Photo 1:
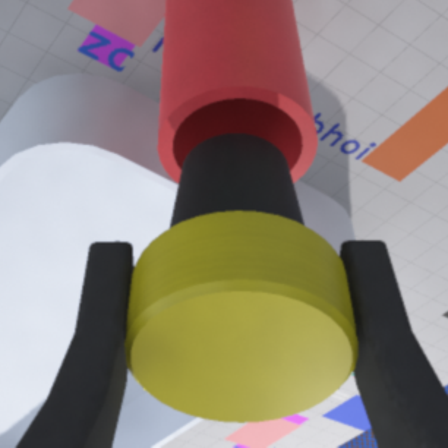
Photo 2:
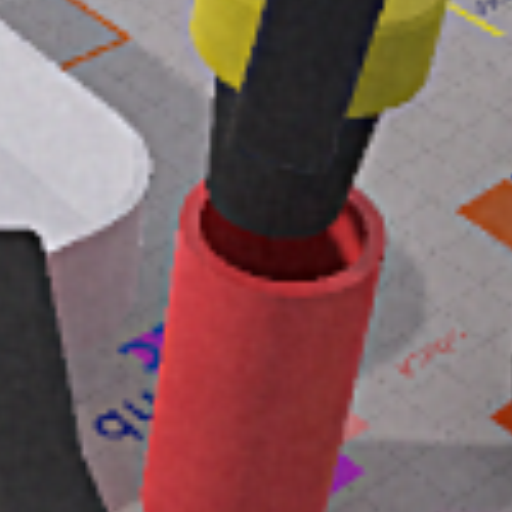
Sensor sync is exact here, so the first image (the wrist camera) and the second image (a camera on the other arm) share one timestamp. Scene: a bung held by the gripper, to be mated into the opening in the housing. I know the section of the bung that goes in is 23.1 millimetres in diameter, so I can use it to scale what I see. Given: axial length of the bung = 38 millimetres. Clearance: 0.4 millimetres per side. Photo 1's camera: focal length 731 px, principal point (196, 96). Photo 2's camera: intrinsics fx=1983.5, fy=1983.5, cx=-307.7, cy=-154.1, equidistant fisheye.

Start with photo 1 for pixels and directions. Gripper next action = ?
Swing the bung's tail end 4.1 deg away from the camera, pivoting on its tip. Move the bung 0.7 mm right and 2.0 mm towards the camera. Then push it straight in.
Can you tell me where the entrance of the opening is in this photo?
(237, 147)
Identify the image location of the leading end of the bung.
(235, 174)
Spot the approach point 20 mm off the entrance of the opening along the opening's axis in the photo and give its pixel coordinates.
(242, 233)
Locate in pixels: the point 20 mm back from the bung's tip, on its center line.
(237, 260)
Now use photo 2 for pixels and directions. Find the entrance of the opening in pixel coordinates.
(283, 226)
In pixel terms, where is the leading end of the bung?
(274, 193)
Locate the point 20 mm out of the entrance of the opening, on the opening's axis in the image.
(302, 109)
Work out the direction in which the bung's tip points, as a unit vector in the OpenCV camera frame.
[-0.03, 0.87, 0.49]
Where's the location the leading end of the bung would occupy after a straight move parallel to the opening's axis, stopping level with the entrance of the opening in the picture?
(270, 220)
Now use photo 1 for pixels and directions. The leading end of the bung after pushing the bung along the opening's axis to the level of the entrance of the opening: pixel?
(234, 155)
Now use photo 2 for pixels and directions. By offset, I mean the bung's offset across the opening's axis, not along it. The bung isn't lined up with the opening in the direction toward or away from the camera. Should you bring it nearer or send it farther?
Nearer
